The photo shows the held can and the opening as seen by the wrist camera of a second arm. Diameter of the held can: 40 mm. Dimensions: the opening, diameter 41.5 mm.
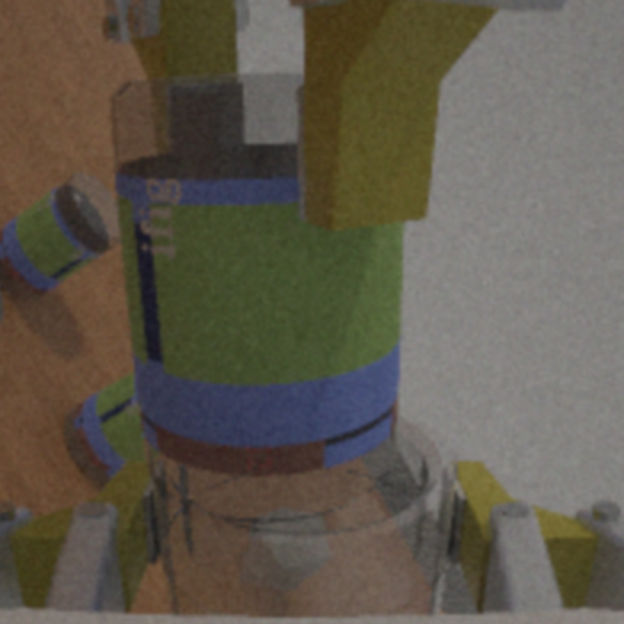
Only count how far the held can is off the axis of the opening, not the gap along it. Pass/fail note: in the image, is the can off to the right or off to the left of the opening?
Off to the left
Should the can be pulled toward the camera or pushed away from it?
pushed
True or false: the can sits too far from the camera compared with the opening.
False
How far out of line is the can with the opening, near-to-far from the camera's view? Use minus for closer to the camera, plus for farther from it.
-2.6 mm
